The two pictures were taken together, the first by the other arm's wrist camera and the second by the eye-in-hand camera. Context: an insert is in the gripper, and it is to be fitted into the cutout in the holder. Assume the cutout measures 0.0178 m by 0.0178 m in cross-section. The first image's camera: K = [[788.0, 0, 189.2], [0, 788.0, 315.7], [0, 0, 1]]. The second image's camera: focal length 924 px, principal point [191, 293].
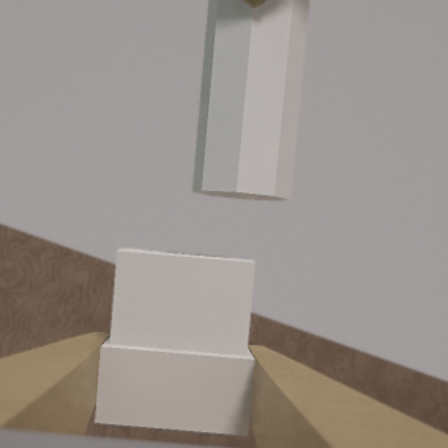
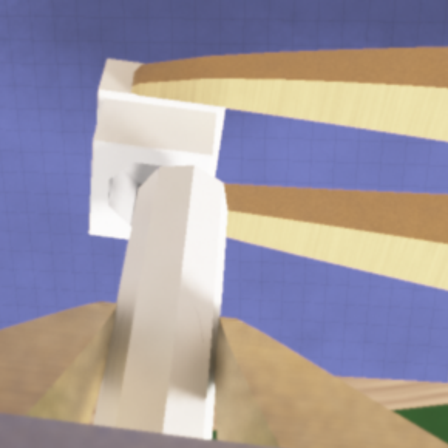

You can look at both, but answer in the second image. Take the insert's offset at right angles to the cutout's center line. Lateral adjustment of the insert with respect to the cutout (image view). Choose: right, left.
Left
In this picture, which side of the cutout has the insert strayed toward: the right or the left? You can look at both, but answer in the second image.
It has strayed toward the right.
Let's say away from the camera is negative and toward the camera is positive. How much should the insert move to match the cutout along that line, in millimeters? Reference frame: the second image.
-9.6 mm
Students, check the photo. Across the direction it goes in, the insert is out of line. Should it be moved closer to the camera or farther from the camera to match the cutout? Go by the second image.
Farther
